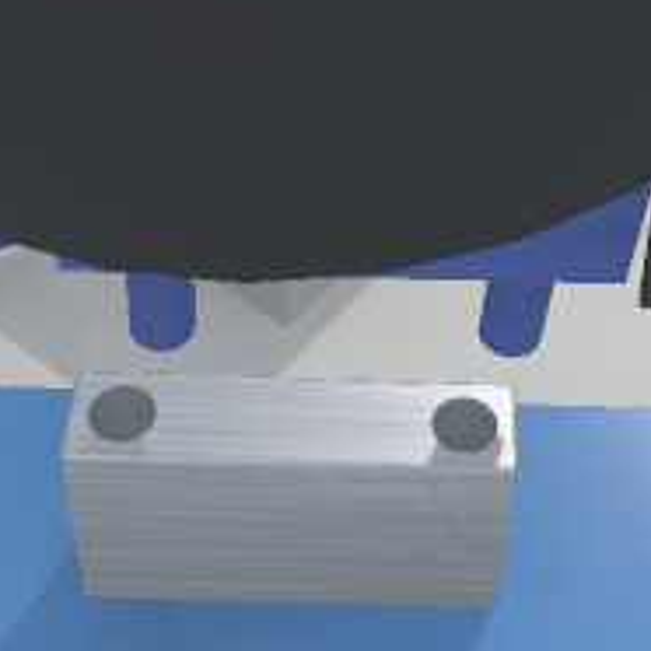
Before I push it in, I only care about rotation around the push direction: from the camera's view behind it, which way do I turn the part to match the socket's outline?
Clockwise
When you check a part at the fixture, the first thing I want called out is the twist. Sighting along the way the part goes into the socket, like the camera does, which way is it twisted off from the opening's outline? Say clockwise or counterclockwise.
counterclockwise
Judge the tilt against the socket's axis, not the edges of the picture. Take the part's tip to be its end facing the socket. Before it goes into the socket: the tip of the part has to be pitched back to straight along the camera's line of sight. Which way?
Toward the lens
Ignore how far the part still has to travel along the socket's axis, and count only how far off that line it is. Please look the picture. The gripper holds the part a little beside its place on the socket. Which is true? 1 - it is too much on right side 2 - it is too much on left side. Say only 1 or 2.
1
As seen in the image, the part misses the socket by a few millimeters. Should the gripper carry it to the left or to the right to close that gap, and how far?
To the left, 3.8 mm
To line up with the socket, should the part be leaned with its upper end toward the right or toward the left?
Its upper end should be leaned toward the left.
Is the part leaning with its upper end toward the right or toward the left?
Its upper end is leaning toward the right.
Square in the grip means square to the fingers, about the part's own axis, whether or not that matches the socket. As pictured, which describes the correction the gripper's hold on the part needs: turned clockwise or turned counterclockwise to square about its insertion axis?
It needs to be turned clockwise.
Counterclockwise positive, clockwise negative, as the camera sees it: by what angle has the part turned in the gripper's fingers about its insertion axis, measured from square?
13°
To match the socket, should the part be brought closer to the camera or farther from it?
Closer
